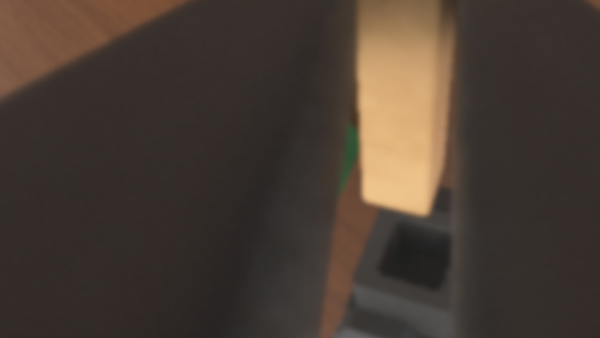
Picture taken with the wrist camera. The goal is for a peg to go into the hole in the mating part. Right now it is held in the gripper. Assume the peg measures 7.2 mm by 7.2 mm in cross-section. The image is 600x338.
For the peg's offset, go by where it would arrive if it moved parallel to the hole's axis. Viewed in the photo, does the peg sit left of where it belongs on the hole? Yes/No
Yes
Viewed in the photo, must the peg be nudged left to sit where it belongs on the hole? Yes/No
No
